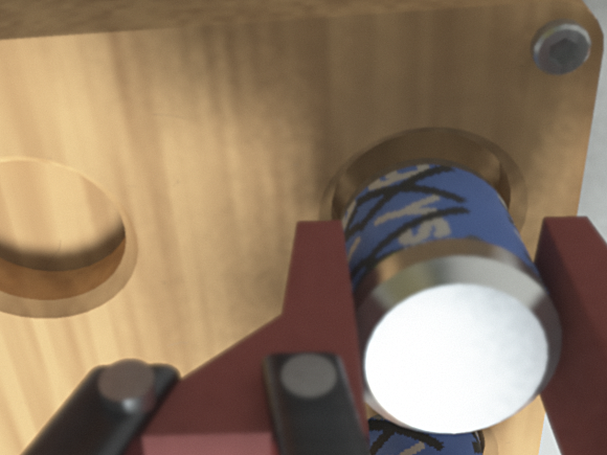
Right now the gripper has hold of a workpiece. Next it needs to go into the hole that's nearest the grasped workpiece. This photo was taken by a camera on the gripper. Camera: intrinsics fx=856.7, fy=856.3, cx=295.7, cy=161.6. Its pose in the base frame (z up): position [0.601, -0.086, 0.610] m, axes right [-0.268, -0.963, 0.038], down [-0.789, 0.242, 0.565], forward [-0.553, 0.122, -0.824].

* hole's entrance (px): [422, 215]
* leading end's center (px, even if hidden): [421, 229]
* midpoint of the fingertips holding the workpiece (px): [435, 281]
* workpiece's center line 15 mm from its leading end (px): [437, 291]
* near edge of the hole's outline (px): [404, 143]
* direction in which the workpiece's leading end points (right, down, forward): [0.01, -0.40, 0.91]
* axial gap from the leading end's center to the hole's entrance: 2 mm
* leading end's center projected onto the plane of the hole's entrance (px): [418, 220]
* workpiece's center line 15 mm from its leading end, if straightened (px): [441, 309]
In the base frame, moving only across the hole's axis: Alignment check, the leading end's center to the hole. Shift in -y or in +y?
-y
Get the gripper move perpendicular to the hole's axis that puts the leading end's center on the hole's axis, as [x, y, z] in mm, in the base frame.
[0.6, -0.7, 0.0]
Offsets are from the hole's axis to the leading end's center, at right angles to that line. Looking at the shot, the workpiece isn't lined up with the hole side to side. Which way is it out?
Left
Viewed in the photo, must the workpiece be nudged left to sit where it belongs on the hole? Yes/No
No
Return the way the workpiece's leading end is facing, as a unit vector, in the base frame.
[-0.19, 0.01, -0.98]
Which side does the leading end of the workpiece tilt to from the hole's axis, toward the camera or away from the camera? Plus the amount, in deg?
11 degrees away
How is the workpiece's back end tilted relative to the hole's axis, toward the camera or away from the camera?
toward
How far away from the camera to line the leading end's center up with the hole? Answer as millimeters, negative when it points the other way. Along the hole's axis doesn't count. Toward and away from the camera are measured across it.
-1
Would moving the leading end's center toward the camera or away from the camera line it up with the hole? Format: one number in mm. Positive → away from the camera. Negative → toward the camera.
-1
